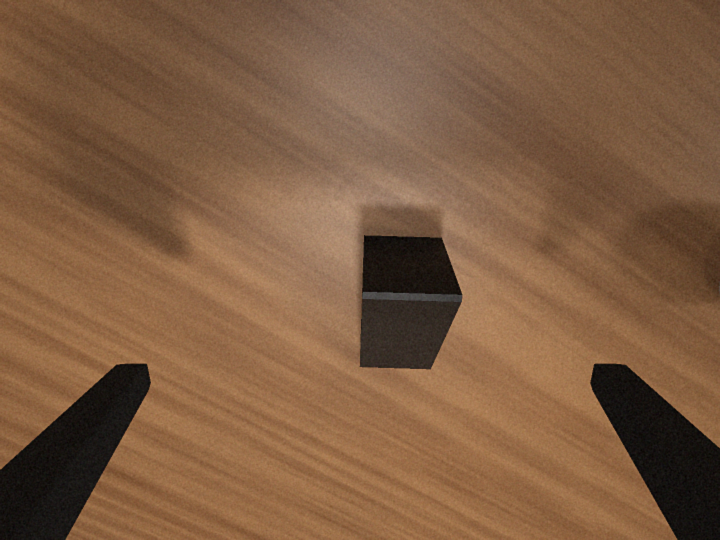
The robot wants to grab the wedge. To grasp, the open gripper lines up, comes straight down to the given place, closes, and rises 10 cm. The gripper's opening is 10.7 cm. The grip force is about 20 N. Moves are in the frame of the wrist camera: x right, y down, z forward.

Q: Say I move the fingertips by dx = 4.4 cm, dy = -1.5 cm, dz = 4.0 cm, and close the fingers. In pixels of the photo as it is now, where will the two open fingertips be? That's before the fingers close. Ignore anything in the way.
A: (336, 302) and (675, 302)

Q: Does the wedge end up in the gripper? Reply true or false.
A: true

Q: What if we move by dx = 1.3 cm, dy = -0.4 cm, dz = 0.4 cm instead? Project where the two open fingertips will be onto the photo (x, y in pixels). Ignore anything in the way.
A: (208, 354) and (638, 354)

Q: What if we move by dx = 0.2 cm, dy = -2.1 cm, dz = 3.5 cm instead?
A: (199, 285) and (547, 284)

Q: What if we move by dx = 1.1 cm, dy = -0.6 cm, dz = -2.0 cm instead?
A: (163, 364) and (689, 364)

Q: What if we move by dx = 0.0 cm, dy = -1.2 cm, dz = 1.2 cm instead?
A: (166, 321) and (572, 321)

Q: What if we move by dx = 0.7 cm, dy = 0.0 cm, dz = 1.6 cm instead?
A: (198, 362) and (592, 362)

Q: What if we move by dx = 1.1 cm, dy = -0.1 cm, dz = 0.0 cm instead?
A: (196, 369) and (638, 369)
